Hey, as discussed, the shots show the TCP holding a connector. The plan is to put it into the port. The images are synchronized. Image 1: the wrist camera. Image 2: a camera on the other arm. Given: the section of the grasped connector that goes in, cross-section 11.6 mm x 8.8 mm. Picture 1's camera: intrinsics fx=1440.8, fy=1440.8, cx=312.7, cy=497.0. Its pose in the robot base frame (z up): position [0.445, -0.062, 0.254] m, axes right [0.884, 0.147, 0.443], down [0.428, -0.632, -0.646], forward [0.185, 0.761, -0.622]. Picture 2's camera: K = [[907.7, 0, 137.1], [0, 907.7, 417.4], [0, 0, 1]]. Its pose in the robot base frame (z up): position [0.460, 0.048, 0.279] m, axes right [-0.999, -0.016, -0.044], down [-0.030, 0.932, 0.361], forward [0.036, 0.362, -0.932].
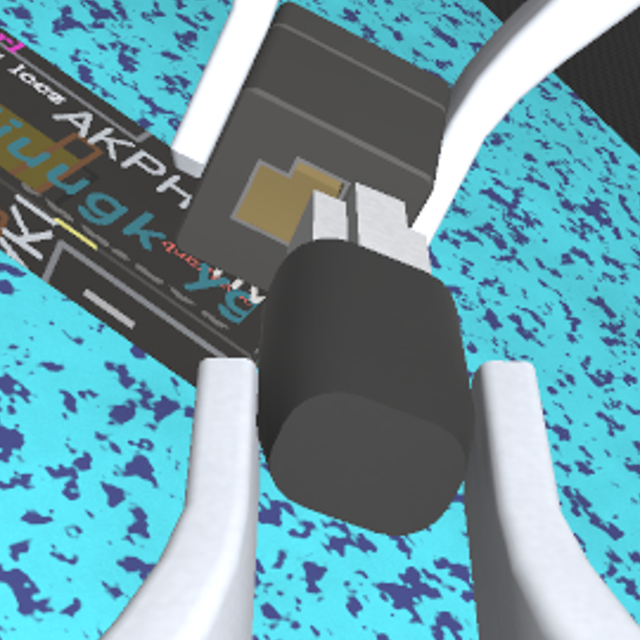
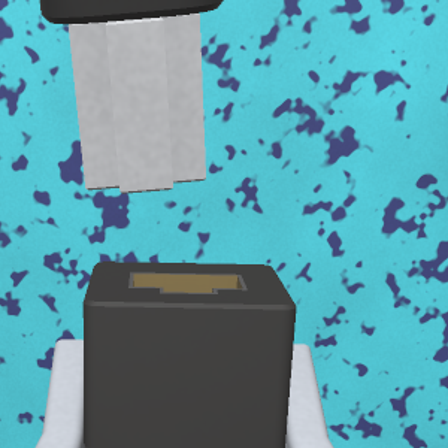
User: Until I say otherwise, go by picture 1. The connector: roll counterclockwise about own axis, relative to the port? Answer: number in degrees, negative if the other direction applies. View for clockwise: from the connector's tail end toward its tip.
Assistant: +2
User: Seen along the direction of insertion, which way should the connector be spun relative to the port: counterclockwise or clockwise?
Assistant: It should be spun clockwise.
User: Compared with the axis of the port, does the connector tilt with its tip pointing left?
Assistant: yes
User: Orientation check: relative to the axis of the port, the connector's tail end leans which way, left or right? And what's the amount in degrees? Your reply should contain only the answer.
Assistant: right, 7°
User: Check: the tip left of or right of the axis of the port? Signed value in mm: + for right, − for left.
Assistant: +6.1
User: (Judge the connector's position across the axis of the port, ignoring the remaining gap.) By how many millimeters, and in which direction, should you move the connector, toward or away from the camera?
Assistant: 6.0 mm away from the camera
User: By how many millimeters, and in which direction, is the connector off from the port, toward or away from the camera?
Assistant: 6.0 mm toward the camera
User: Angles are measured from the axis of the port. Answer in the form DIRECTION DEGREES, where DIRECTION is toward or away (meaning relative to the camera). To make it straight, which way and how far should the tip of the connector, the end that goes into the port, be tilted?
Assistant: toward 8
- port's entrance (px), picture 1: x=299, y=216
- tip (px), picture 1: x=355, y=241
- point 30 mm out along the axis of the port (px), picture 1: x=246, y=380
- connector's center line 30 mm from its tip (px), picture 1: x=364, y=400
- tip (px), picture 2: x=144, y=177
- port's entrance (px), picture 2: x=186, y=281
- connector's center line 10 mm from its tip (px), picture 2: x=137, y=70
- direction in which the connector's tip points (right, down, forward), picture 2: [0.08, 0.87, 0.49]
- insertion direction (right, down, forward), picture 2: [-0.02, 0.93, 0.36]
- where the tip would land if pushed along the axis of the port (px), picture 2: x=142, y=295
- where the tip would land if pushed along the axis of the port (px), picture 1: x=370, y=182
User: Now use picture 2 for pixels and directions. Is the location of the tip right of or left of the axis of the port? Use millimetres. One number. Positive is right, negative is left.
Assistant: -4.7
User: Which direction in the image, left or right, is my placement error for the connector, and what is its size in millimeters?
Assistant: Left, 4.7 mm
